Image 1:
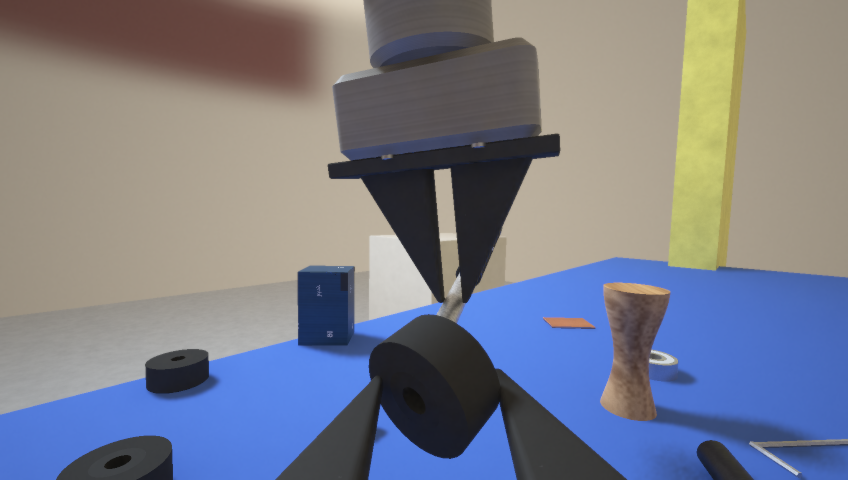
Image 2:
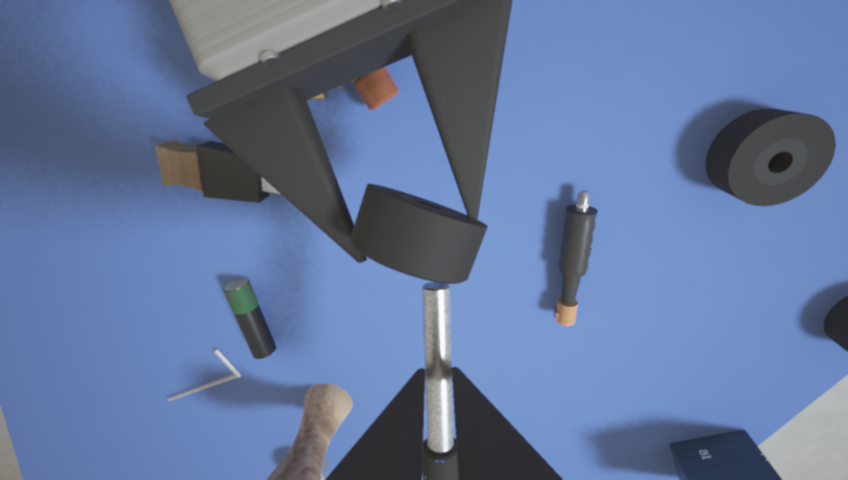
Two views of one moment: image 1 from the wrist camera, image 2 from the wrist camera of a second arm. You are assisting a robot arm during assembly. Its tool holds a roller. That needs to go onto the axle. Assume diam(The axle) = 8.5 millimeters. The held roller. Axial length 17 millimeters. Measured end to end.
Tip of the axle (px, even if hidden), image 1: (433, 345)
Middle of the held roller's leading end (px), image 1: (449, 366)
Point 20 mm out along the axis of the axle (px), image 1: (413, 386)
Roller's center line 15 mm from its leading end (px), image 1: (418, 395)
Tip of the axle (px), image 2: (435, 284)
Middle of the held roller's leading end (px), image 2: (409, 258)
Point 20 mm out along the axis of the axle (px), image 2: (433, 218)
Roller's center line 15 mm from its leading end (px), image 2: (425, 211)
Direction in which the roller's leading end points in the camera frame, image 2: [-0.33, 0.93, 0.17]
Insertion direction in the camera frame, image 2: [0.03, 0.99, 0.16]
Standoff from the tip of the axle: 8.0 mm
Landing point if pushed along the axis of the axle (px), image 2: (410, 284)
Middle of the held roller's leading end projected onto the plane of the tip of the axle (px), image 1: (455, 350)

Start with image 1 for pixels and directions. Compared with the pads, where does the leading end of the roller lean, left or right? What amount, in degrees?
Right, 39°

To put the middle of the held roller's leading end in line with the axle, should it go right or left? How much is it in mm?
Left, 7.6 mm

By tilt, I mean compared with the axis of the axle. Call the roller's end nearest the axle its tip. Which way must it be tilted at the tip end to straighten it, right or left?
left

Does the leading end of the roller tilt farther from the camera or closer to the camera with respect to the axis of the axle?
Closer

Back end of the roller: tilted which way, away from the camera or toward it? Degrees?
Away from the camera, 9°

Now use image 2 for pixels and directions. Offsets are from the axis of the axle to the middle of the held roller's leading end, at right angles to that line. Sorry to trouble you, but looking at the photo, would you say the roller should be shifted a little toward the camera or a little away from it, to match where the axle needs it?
toward

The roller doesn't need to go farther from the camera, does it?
No, it doesn't.
